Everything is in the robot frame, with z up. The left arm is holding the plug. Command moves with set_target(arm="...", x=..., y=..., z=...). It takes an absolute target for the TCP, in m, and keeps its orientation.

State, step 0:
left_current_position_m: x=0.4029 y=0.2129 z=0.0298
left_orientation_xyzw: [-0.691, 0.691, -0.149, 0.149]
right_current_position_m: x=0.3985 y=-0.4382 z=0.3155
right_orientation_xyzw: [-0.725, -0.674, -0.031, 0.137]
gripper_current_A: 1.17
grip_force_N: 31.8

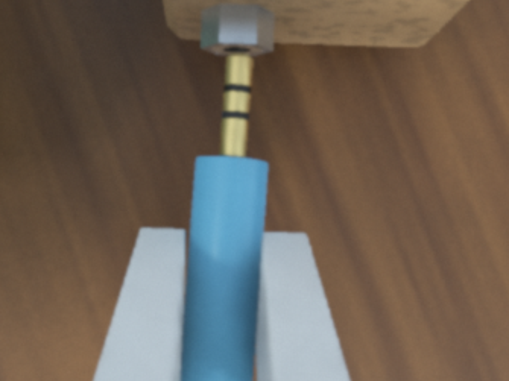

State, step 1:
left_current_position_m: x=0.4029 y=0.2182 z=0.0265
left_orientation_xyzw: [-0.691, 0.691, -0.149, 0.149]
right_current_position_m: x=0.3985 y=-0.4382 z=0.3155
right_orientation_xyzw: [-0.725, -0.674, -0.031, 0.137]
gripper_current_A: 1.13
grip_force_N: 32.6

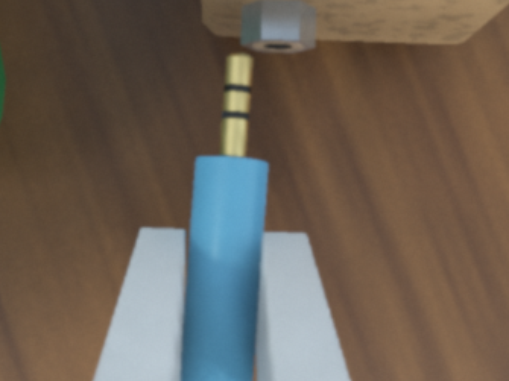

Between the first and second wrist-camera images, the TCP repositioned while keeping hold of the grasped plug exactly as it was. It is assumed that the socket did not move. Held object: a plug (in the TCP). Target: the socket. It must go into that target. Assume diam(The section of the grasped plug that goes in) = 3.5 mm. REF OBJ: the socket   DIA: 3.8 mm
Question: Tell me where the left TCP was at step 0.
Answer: x=0.4029 y=0.2129 z=0.0298

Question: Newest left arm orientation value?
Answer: [-0.691, 0.691, -0.149, 0.149]

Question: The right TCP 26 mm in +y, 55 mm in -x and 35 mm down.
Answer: set_target(arm="right", x=0.3435, y=-0.4122, z=0.2805)
